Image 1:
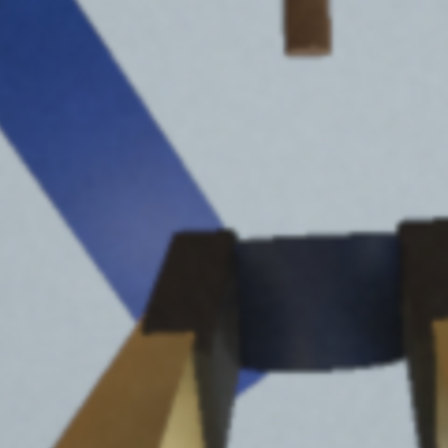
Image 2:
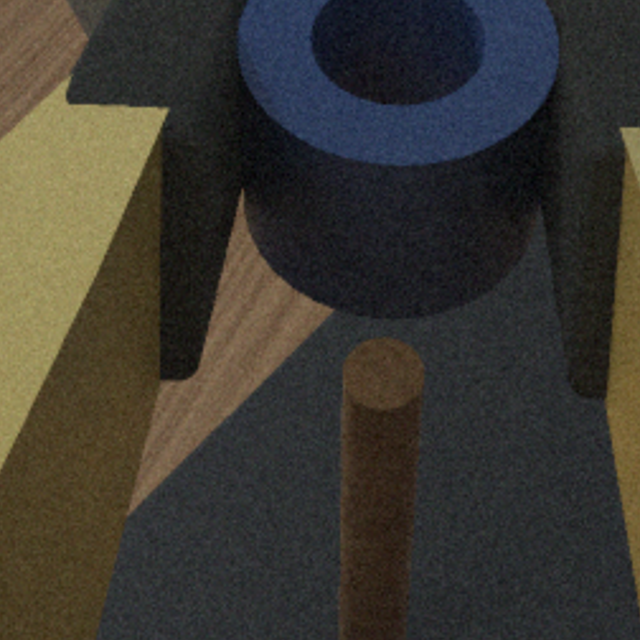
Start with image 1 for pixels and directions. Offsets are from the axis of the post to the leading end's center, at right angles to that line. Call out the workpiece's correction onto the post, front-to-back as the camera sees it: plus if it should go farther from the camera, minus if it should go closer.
+1.6 mm
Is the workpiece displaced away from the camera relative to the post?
No
